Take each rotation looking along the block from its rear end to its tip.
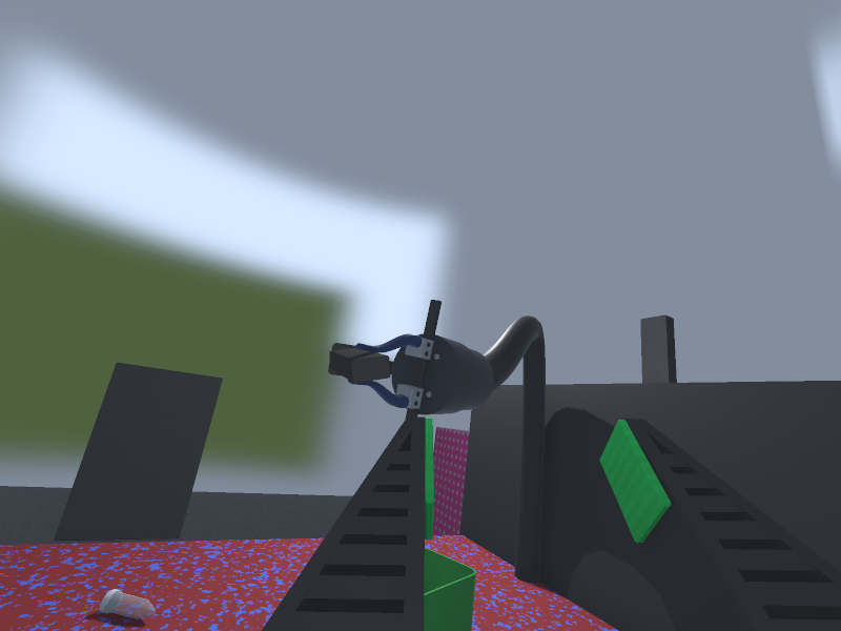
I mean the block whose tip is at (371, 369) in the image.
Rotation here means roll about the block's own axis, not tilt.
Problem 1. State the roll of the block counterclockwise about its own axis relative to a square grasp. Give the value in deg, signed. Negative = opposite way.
-17.6
